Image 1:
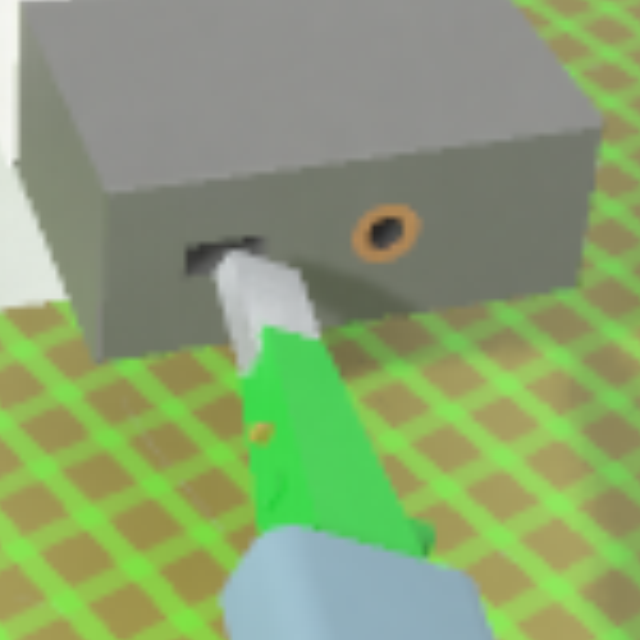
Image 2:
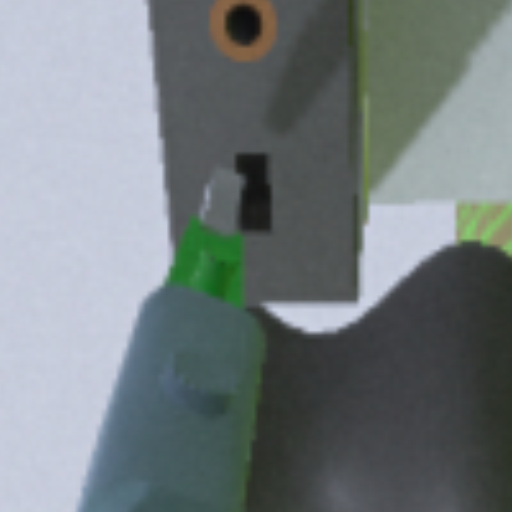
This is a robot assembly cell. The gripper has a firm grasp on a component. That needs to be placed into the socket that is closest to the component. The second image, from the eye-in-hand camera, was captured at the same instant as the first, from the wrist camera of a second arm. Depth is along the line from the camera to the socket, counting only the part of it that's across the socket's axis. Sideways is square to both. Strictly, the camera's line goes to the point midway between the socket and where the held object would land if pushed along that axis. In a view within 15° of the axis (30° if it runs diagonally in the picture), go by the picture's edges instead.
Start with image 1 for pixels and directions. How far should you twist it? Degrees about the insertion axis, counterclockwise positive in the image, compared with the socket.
+24
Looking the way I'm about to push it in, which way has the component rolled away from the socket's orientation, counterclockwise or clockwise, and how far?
Clockwise, 24°.
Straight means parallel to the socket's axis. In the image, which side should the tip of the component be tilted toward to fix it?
Left
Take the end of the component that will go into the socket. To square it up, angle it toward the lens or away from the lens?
Toward the lens
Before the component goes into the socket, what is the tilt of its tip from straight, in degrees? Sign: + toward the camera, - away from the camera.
-3°
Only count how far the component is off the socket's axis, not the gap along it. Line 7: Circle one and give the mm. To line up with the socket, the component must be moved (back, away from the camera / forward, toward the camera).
Back, away from the camera, 2.7 mm
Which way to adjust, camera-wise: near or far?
Far.
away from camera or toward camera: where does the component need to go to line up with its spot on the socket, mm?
away from camera, 2.7 mm
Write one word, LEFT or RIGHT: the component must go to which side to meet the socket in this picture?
LEFT
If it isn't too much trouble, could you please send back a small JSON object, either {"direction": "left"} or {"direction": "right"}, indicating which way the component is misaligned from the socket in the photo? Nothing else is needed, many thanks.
{"direction": "right"}
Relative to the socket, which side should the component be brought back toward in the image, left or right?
Left
